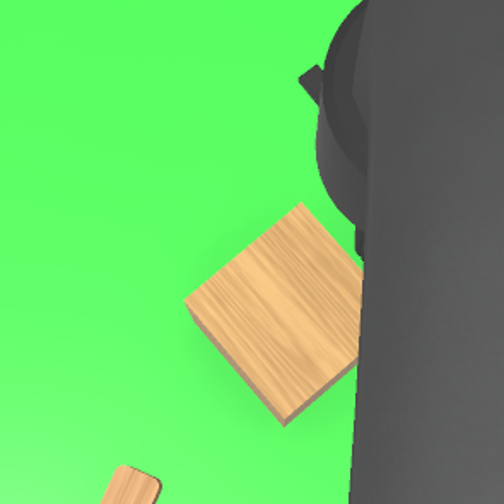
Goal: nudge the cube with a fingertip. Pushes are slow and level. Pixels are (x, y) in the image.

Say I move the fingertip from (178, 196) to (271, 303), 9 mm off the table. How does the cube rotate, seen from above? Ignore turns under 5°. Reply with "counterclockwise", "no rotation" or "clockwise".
no rotation
